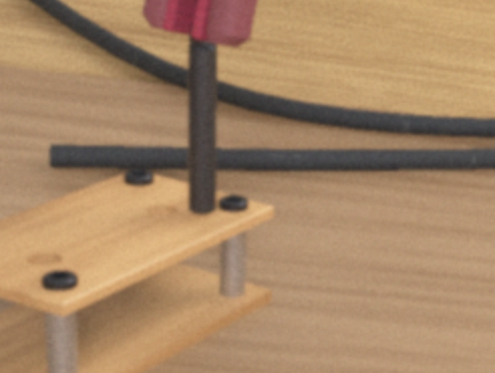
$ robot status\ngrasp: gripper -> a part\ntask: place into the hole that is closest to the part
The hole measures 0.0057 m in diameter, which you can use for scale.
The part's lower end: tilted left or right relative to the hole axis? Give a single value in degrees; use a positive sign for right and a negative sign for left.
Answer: 0
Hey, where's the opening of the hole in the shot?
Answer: (161, 210)
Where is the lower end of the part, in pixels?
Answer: (202, 210)
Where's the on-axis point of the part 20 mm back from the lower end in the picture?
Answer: (202, 113)
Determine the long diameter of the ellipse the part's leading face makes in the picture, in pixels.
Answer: 22
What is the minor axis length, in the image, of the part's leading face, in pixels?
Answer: 8
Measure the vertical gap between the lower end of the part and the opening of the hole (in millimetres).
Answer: 0.8
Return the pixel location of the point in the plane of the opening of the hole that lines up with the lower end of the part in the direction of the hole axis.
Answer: (202, 214)
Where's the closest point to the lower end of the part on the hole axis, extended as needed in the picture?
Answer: (161, 206)
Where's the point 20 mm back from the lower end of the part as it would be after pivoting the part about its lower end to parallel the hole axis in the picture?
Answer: (202, 113)
